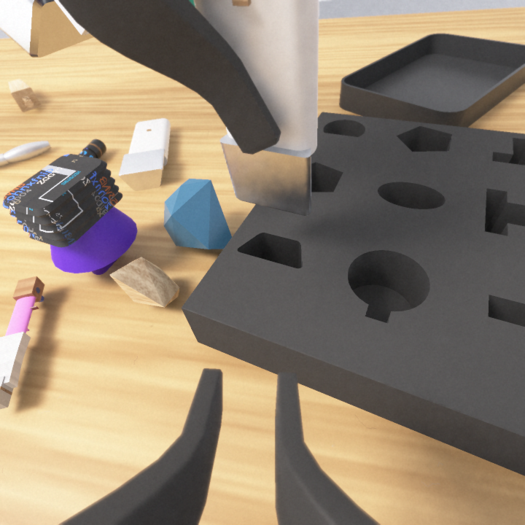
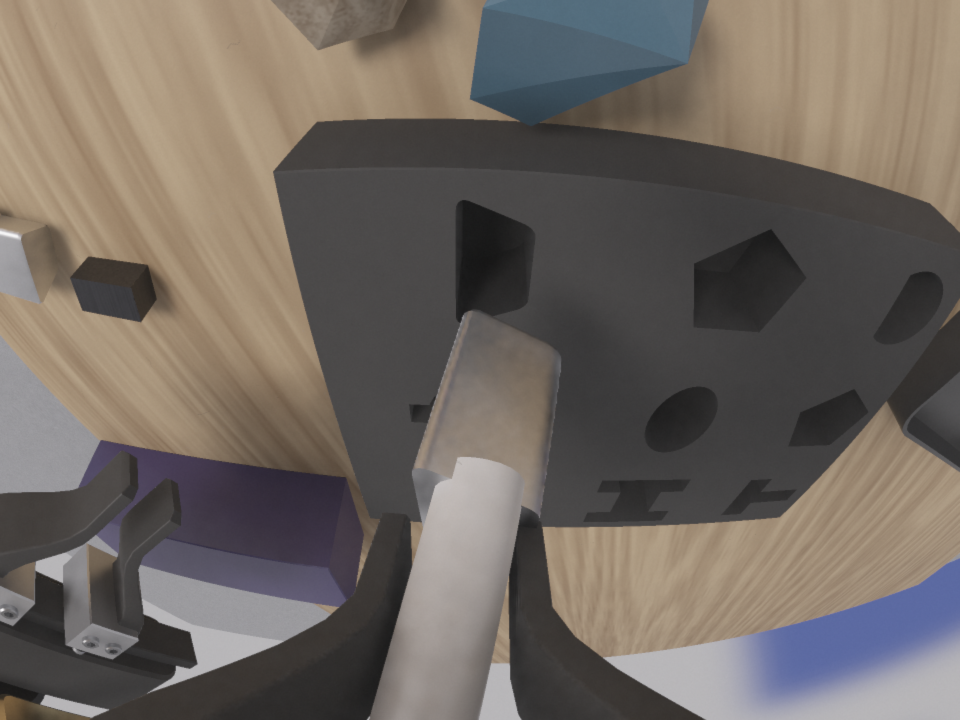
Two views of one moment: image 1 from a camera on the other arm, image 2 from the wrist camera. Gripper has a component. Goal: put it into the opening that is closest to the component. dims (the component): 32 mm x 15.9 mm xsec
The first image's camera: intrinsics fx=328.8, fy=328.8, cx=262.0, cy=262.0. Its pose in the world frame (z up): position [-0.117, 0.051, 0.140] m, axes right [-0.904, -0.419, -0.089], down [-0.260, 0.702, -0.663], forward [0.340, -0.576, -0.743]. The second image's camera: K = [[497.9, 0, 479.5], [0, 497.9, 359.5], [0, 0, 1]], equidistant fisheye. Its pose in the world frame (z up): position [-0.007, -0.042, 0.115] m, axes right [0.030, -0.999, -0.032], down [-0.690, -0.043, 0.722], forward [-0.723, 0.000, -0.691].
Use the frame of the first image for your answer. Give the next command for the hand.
Tilt the component's back end 2.6° right and 9.5° to the far side, pivoting on its tip. Shift the component 4 mm left and 2 mm to the near side. Then slide it straight in.
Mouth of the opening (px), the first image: (274, 248)
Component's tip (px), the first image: (278, 194)
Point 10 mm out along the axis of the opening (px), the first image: (272, 232)
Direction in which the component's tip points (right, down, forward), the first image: [0.13, 0.53, 0.84]
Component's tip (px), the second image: (510, 380)
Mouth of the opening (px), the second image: (493, 268)
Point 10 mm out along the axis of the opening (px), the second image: (493, 298)
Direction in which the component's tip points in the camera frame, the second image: [0.20, -0.73, 0.66]
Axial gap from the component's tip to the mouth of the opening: 29 mm
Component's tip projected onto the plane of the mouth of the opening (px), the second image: (508, 278)
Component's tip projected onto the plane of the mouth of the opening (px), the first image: (281, 244)
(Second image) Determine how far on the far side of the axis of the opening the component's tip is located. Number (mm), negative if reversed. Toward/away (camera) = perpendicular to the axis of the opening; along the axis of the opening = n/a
3
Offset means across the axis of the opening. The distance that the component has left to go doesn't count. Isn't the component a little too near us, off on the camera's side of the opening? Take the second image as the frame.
No
